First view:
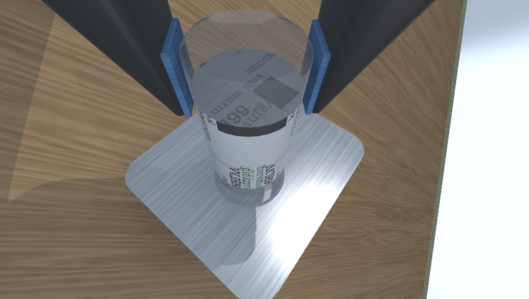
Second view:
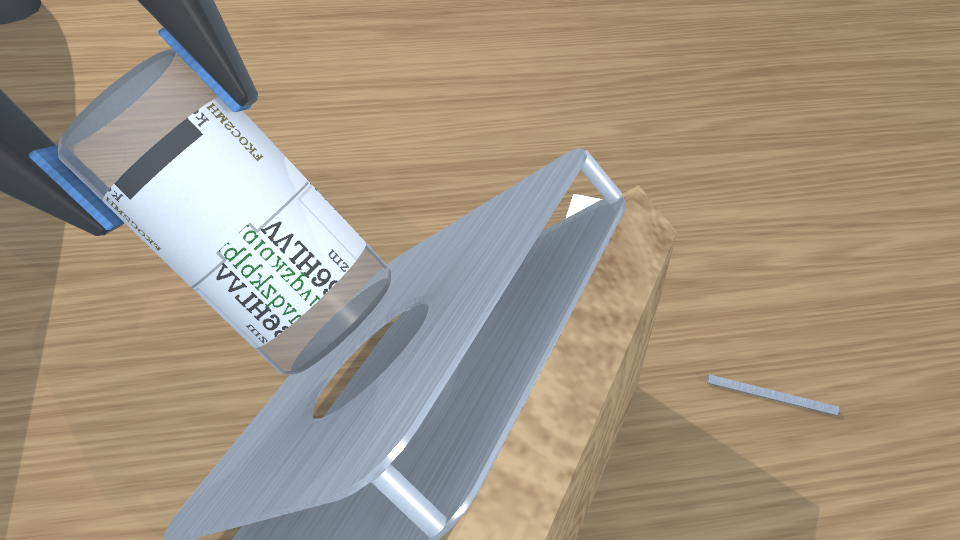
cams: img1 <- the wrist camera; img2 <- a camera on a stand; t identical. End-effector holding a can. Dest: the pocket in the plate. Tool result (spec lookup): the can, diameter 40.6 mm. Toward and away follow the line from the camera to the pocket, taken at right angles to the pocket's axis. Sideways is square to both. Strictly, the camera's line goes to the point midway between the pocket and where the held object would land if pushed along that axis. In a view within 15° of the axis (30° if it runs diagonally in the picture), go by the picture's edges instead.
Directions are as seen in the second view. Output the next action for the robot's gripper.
It's lined up and straight, so guide it straight in.
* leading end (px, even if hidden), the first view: [249, 164]
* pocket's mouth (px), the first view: [248, 172]
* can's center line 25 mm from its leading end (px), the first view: [249, 142]
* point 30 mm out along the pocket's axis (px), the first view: [247, 148]
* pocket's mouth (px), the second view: [367, 356]
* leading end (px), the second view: [340, 324]
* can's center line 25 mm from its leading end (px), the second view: [275, 258]
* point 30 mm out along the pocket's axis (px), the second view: [290, 278]
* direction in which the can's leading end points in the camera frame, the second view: [0.65, 0.72, 0.25]
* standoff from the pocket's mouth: 11.7 mm
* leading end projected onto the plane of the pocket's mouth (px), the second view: [370, 354]
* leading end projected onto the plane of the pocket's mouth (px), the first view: [249, 173]
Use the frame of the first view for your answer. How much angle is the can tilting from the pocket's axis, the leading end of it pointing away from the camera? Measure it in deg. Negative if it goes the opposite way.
0
